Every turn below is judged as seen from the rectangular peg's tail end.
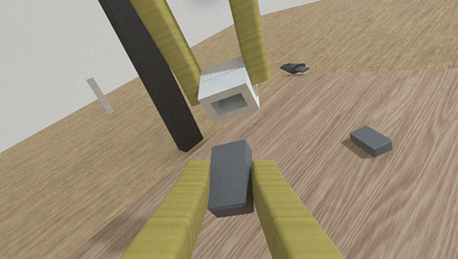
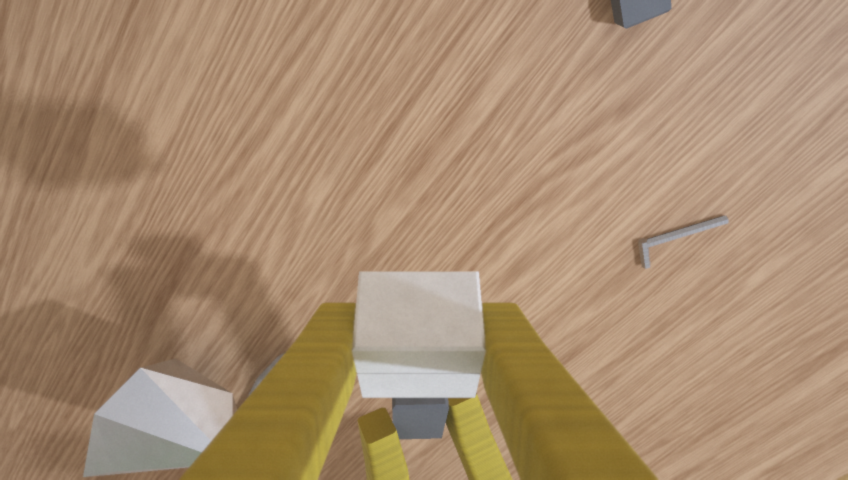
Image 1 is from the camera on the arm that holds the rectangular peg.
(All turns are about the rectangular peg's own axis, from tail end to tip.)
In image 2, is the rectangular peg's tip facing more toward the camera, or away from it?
Toward

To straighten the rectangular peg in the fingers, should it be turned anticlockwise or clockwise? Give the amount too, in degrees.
22 deg clockwise
